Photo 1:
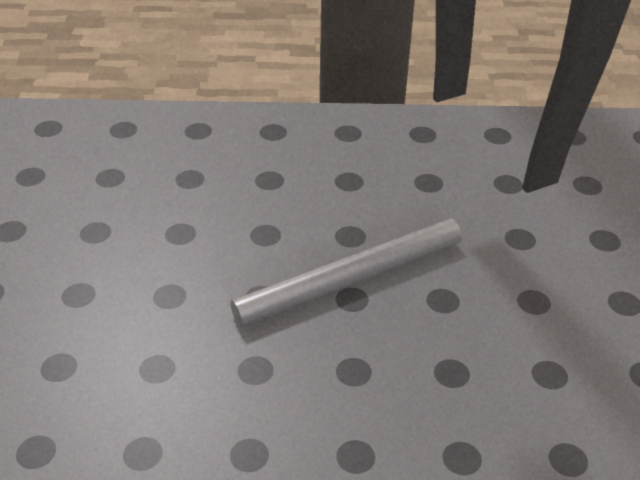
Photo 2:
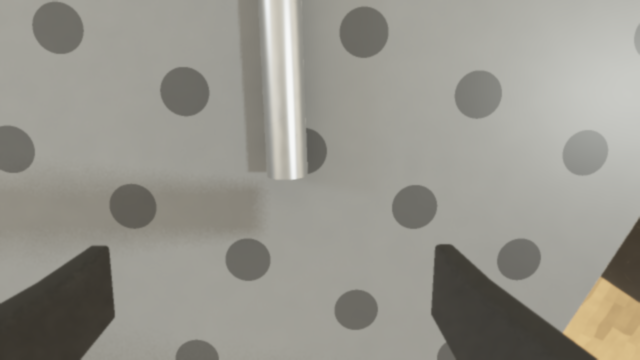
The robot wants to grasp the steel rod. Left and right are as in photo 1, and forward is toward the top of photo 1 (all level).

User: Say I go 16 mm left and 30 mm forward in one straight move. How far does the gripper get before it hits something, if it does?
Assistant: All the way
